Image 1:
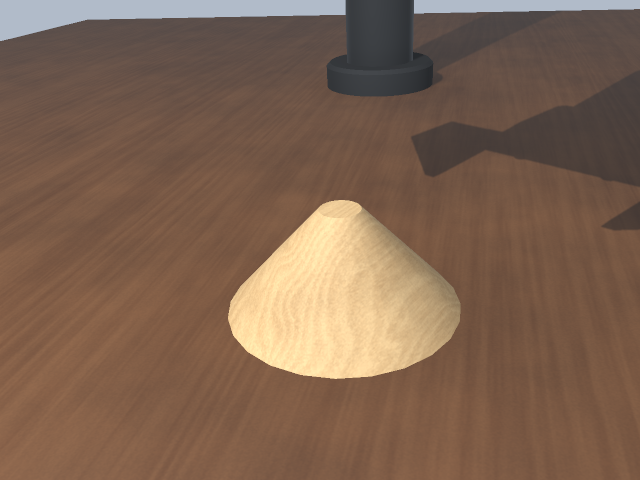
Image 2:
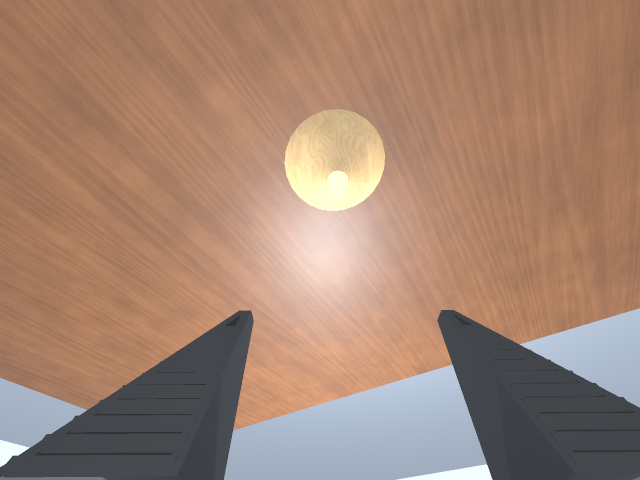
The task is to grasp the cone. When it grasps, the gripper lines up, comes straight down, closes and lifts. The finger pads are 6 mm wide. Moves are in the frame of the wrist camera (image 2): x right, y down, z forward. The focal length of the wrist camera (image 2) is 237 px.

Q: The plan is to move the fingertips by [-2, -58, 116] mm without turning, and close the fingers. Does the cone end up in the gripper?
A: No
